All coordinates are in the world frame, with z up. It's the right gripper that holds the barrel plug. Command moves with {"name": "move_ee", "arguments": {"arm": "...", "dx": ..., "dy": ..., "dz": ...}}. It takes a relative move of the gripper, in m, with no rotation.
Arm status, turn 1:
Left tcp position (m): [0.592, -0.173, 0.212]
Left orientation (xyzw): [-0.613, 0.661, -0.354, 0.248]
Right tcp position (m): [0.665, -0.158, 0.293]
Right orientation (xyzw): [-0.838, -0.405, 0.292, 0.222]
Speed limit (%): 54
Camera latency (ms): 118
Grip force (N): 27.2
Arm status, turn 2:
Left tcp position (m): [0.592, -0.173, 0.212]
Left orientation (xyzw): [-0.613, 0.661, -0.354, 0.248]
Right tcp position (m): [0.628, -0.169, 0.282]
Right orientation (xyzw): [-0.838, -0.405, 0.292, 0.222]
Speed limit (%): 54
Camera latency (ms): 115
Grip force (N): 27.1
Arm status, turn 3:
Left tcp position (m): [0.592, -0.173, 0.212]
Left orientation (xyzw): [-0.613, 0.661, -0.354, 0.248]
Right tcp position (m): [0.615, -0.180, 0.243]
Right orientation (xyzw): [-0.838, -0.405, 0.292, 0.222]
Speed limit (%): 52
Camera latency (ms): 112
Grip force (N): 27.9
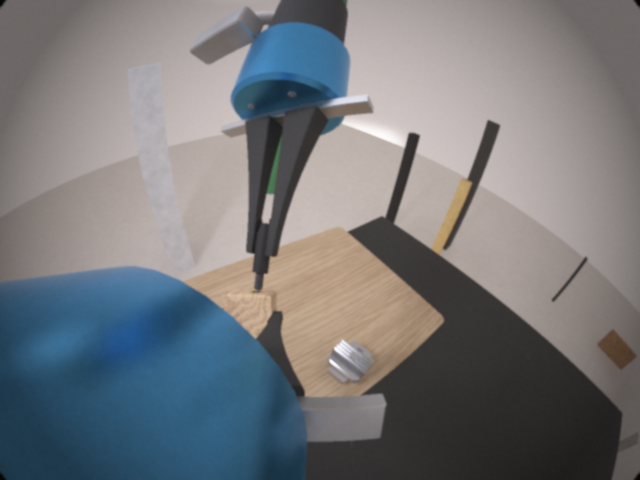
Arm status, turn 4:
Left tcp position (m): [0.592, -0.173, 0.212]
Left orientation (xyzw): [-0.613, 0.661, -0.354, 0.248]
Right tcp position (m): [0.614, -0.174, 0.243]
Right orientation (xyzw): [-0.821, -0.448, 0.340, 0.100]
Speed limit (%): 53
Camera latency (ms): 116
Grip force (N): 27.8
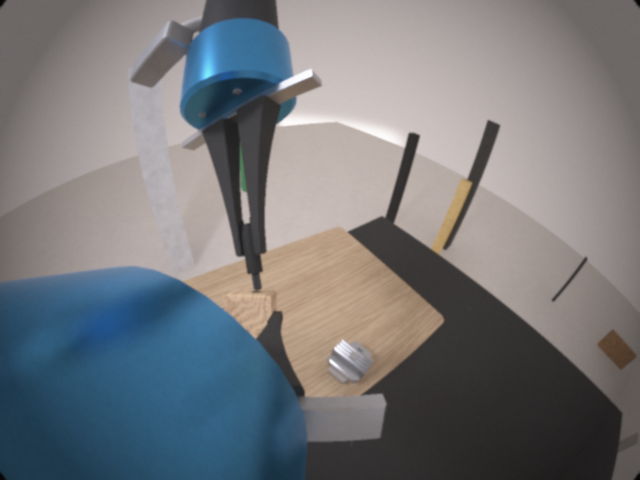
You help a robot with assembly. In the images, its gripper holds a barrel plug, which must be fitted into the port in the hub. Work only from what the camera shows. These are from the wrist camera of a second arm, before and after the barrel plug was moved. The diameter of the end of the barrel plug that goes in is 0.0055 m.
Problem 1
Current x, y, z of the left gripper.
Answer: [0.592, -0.173, 0.212]

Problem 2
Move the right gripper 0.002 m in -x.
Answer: {"name": "move_ee", "arguments": {"arm": "right", "dx": -0.002, "dy": 0.000, "dz": 0.000}}
